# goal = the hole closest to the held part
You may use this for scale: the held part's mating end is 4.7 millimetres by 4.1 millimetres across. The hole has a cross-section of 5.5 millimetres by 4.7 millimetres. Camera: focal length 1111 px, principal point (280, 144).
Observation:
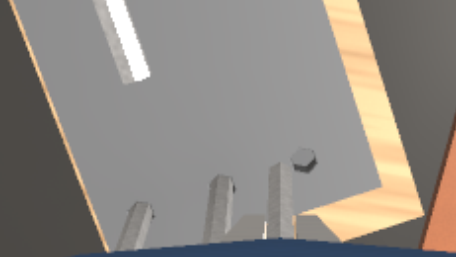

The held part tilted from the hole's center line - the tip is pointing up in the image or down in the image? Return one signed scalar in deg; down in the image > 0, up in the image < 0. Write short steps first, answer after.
Tip at (280, 173)
30 mm back along its center line: (280, 222)
If it were straight, that would be at (284, 221)
The difference has a component of 0.6 px down in the image
At about 6.02 px/mm, that's 0.6 / 6.02 = 0.1 mm
Its back end leans asin(0.1 / 30) = 0° that way
=> 0
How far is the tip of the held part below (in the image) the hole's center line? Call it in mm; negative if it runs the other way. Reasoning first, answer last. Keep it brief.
Tip at (280, 173), hole at (303, 160)
Gap along the axis ≈ 19.2 mm
Pushed straight in, it lands at (278, 149)
Its miss has a component of 11.4 px up in the image
Scale that way ≈ 4.8 px/mm
Offset = 11.4 / 4.8 = 2.4 mm
=> -2.4
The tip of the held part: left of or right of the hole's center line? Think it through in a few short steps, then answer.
Tip at (280, 173), hole at (303, 160)
Gap along the axis ≈ 19.2 mm
Pushed straight in, it lands at (278, 149)
Its miss has a component of 25.5 px left
Scale that way ≈ 4.93 px/mm
Offset = 25.5 / 4.93 = 5.2 mm
=> Left
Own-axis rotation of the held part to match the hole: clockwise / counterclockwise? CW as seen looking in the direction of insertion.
Counterclockwise
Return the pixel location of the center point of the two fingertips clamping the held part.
(280, 252)
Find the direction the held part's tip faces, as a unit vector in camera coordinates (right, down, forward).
[0.00, -0.23, 0.97]
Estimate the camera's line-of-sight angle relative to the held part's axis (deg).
15°
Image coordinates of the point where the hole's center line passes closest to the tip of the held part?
(308, 185)
